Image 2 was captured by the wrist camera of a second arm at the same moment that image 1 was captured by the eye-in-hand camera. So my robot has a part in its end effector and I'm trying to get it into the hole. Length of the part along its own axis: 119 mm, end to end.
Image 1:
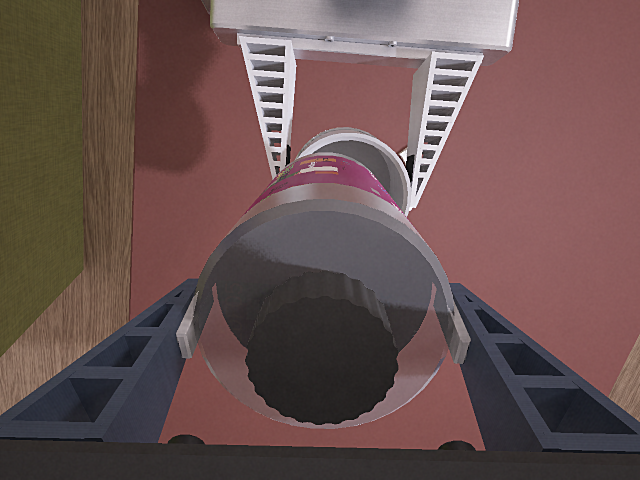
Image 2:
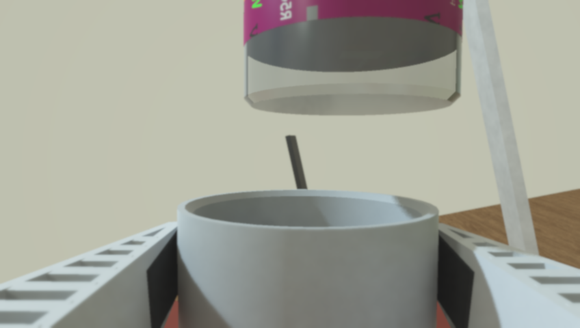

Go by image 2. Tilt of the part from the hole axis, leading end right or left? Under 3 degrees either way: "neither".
neither
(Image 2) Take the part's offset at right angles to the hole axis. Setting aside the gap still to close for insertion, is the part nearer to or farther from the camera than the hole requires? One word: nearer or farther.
farther
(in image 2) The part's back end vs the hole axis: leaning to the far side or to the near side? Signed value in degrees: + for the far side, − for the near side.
0.3
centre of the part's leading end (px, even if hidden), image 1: (325, 214)
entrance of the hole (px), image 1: (347, 198)
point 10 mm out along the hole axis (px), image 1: (348, 202)
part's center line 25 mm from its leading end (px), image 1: (324, 228)
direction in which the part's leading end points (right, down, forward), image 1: [0.02, -0.33, 0.94]
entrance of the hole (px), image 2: (306, 202)
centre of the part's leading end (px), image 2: (347, 107)
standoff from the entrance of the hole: 28 mm
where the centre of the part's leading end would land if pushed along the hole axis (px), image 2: (346, 201)
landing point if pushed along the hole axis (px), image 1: (325, 202)
